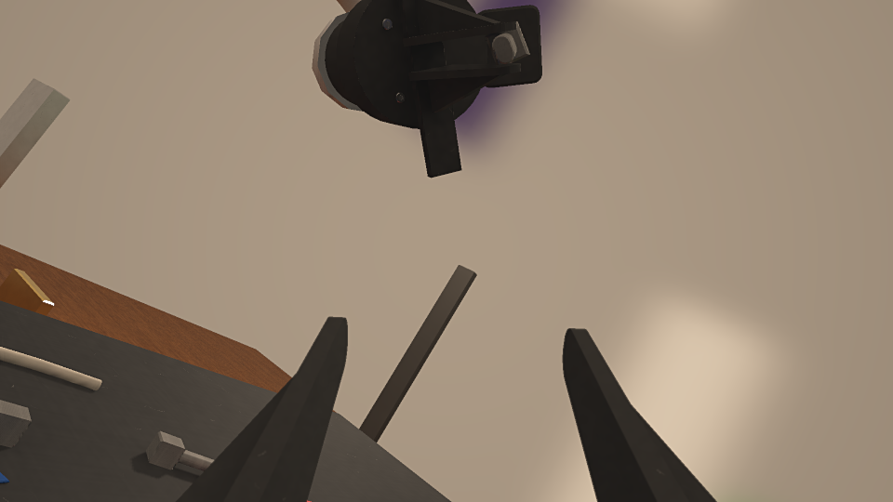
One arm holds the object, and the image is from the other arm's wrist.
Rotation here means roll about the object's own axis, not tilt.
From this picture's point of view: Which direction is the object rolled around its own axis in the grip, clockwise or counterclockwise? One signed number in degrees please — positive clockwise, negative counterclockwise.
-16
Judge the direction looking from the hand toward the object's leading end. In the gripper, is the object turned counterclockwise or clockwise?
clockwise
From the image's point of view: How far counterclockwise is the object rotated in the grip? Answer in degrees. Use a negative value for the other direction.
+16
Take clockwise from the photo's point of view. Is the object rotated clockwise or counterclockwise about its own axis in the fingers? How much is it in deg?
16° counterclockwise
